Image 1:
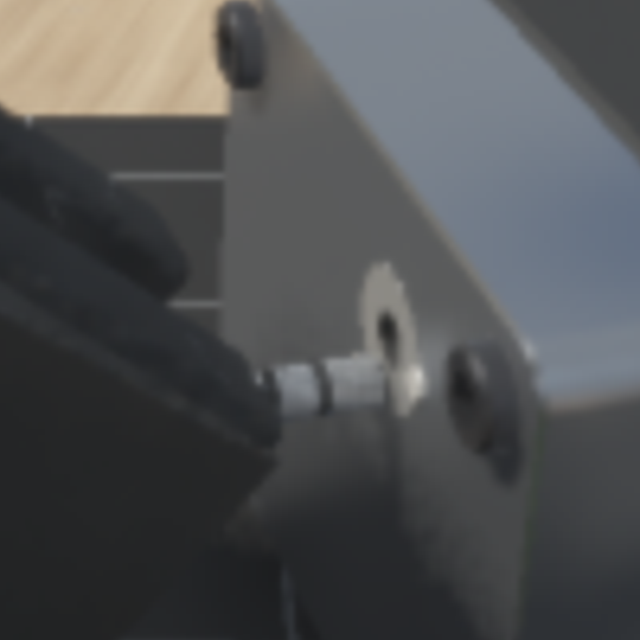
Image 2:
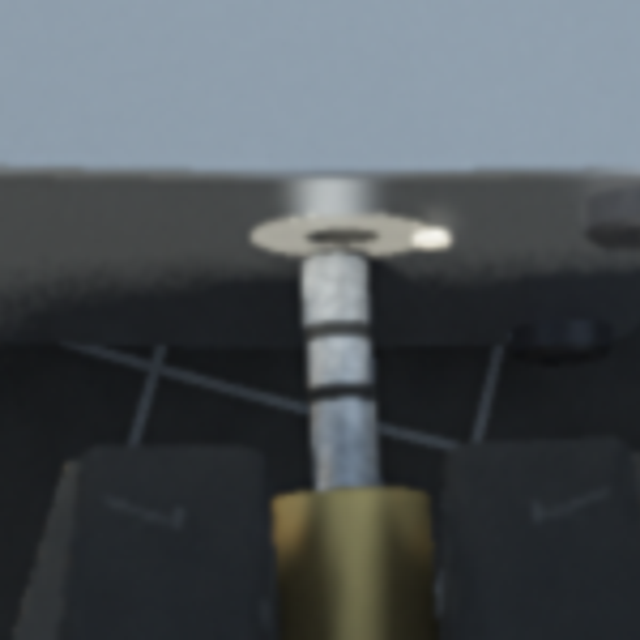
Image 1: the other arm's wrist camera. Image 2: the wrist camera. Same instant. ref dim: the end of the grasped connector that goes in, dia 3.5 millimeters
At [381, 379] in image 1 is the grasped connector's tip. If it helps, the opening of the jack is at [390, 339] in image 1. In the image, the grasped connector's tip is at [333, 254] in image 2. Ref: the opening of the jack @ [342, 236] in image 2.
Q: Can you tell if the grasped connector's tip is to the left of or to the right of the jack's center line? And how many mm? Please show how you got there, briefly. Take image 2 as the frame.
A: Leading end at [333, 254], jack at [342, 236]
Gap along the axis ≈ 0.2 mm
Pushed straight in, it lands at [333, 250]
Its miss has a component of 9.4 px to the left
Scale that way ≈ 18.41 px/mm
Offset = 9.4 / 18.41 = 0.5 mm
So: left, 0.5 mm
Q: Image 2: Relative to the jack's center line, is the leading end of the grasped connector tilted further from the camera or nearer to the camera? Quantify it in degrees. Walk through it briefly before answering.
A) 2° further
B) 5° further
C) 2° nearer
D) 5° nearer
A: If it were straight, the grasped connector would be seen about 77° from end-on
It's seen about 75° from end-on
Its rear end leans 77 - 75 = 2° nearer to the camera, so its leading end points further from the camera
So: A
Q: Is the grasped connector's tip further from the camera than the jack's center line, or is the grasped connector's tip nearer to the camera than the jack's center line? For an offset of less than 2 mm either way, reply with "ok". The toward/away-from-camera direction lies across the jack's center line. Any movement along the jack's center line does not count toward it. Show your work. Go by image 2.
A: Image 2: leading end at [333, 254], jack at [342, 236]
Image 1: leading end at [381, 379], jack at [390, 339]
Let g be the gap along the axis, d the offset away from image 2's camera, and s the offset to the right in image 2
s ≈ -0.5 mm
In image 2 it looks 1.0 mm out along the axis: 0.97 g + 0.23 d = 1.0
In image 1 it looks 2.5 mm across the axis (down is positive): 0.81 d + 0.59 s = 2.5
Solving: g = 0.2 mm, d = 3.5 mm
So: further
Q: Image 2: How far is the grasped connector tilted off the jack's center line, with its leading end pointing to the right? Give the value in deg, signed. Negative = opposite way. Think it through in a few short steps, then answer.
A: Leading end at [333, 254]
20 mm back along its center line: [356, 609]
If it were straight, that would be at [344, 611]
The difference has a component of 12.5 px to the right
At about 19.16 px/mm, that's 12.5 / 19.16 = 0.7 mm
Its rear end leans asin(0.7 / 20) = 2° that way, so its leading end points to the left
So: -2
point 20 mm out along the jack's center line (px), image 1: [93, 388]
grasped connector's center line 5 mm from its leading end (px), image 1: [311, 390]
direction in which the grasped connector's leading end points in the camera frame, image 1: [0.96, -0.09, 0.27]
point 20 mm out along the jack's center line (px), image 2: [353, 603]
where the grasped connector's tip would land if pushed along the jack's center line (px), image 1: [385, 379]
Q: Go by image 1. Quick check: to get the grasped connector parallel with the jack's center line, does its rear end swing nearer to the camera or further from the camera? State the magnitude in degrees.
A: further, 3°
